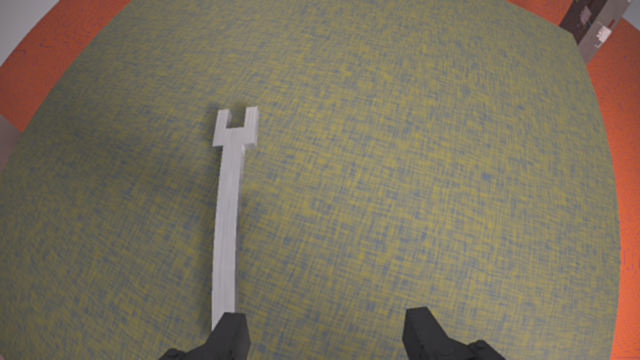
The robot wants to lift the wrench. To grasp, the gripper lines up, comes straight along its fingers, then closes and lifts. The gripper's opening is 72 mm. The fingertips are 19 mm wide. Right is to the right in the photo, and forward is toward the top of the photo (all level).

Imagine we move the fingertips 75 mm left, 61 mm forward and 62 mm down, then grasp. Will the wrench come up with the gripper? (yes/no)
yes

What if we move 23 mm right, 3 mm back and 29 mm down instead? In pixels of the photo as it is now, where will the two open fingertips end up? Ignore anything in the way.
(302, 331) and (429, 322)

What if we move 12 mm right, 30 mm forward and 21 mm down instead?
(282, 272) and (412, 266)

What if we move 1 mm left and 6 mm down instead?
(250, 328) and (399, 324)

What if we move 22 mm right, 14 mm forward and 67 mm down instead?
(305, 303) and (409, 297)

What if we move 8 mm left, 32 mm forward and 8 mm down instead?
(239, 264) and (381, 261)

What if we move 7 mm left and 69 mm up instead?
(156, 341) and (449, 342)
